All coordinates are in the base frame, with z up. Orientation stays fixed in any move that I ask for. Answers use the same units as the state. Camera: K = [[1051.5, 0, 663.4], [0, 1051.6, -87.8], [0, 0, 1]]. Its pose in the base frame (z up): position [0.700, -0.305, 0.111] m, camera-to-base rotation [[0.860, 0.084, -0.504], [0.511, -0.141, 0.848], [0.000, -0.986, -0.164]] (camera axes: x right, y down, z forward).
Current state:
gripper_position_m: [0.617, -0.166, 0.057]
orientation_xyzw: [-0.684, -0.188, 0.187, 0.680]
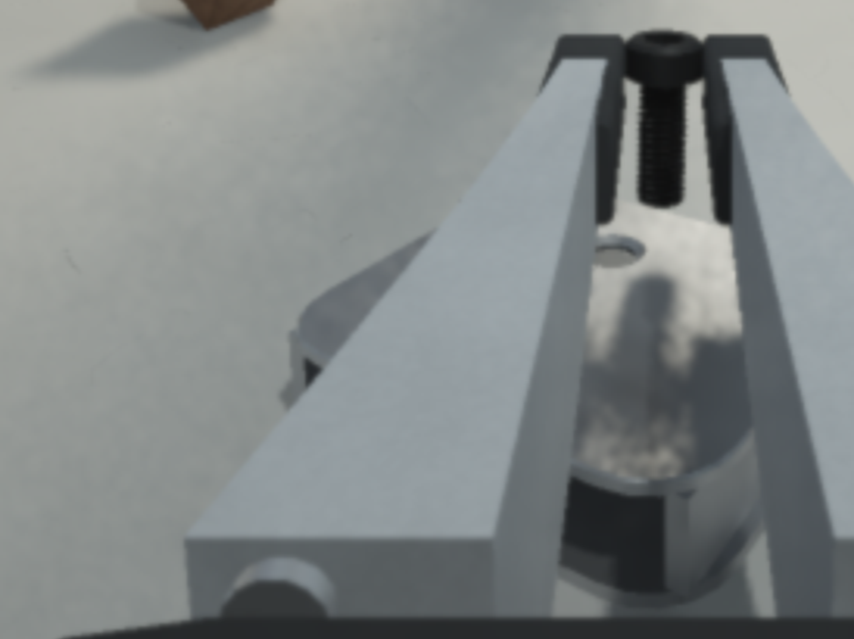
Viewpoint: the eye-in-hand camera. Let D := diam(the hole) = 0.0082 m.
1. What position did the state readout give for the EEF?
[0.617, -0.166, 0.057]
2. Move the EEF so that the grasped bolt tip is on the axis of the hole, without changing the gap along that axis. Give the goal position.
[0.610, -0.170, 0.057]
